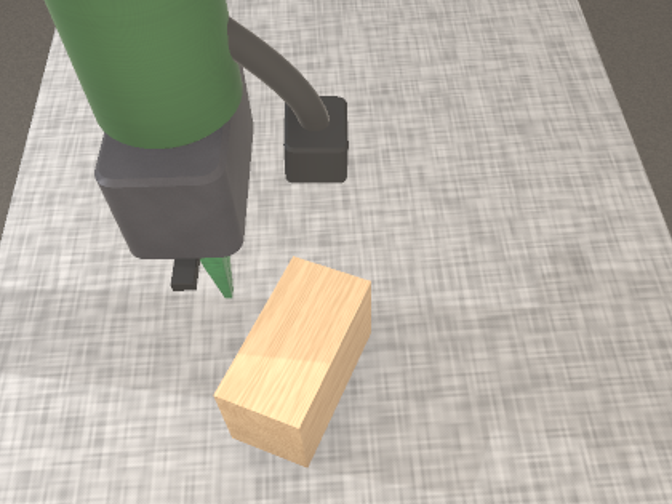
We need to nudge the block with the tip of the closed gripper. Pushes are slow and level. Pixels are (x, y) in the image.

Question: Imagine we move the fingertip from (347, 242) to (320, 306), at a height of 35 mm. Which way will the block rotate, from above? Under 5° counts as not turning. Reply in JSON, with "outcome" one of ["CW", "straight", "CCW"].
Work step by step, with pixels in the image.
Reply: In the image, it goes mostly down.
The center of mass is at (300, 360).
The push's line passes through the center of mass.
Pushing down, through the center of mass, slides it with almost no turn.
Answer: {"outcome": "straight"}
